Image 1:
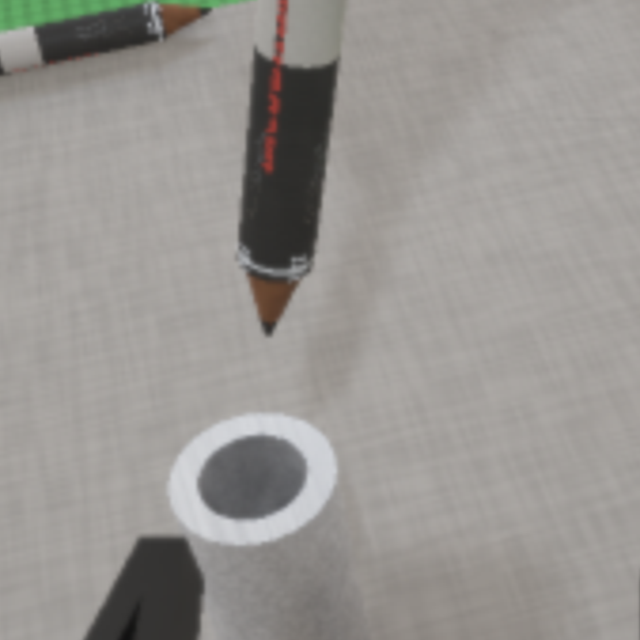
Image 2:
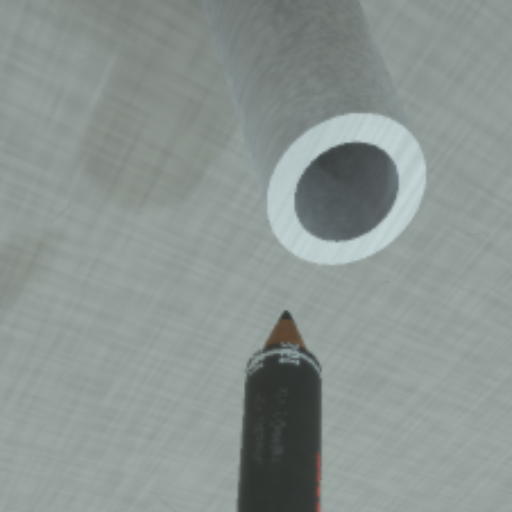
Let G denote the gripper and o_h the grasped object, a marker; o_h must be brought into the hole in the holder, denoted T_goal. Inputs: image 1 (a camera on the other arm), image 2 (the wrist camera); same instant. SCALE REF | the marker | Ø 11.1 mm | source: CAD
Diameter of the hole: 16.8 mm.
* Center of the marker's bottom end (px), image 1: (267, 333)
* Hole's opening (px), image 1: (252, 476)
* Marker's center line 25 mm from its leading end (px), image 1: (282, 195)
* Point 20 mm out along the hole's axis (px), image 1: (229, 387)
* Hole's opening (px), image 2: (346, 194)
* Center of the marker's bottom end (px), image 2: (286, 313)
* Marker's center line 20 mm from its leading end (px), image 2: (282, 403)
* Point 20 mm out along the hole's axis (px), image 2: (378, 283)
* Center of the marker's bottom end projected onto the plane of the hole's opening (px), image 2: (265, 242)
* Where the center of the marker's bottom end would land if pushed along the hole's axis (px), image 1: (284, 405)
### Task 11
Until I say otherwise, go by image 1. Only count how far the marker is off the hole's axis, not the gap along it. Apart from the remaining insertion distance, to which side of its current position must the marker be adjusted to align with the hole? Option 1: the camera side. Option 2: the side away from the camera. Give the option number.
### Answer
1
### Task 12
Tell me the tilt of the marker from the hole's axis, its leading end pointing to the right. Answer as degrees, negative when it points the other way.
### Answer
-14
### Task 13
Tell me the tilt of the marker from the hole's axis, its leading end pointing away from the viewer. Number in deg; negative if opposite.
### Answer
-3
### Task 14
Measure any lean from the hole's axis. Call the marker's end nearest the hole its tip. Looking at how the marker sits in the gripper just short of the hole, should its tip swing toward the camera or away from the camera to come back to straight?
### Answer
Its tip should swing 3° away from the camera.
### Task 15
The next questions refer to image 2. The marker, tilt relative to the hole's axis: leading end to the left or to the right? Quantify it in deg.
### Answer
11° right
